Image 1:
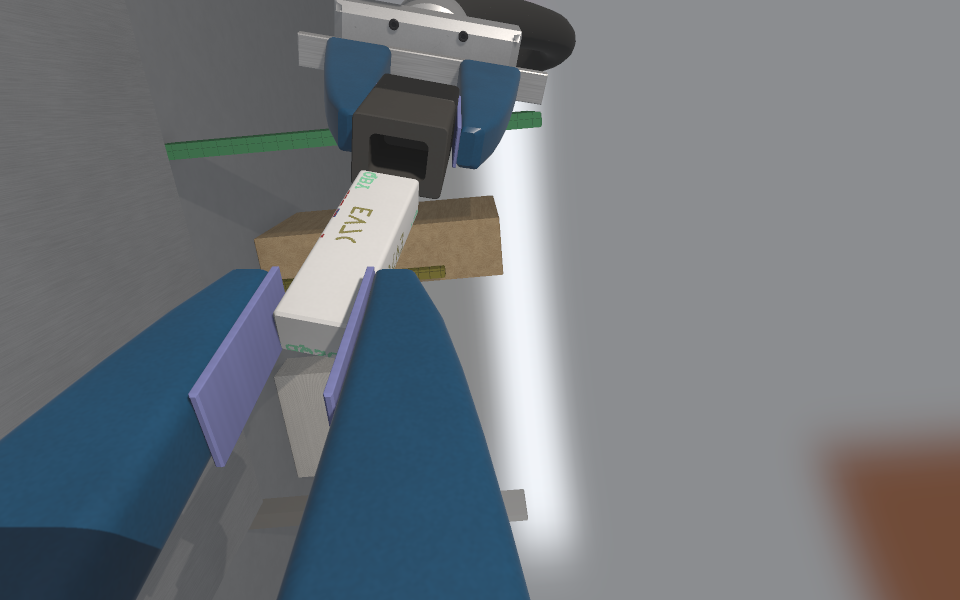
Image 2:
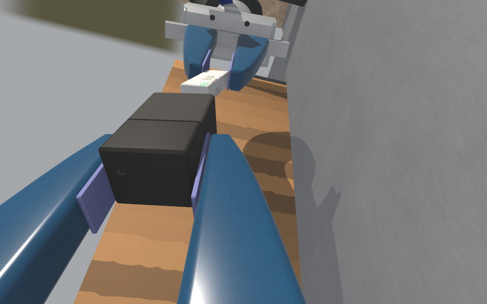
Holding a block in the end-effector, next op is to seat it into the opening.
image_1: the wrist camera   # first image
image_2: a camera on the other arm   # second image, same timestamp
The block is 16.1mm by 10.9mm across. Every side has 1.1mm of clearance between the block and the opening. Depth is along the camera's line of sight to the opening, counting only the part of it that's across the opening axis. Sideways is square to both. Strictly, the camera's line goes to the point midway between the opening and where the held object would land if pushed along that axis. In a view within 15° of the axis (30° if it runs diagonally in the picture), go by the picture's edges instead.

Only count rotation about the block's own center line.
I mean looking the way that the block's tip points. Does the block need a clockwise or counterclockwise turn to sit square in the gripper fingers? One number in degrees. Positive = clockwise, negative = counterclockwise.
-6
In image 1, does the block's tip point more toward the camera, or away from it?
Away
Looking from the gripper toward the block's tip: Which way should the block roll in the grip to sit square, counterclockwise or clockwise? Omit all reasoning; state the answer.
Counterclockwise
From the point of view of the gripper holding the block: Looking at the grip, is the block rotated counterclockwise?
No
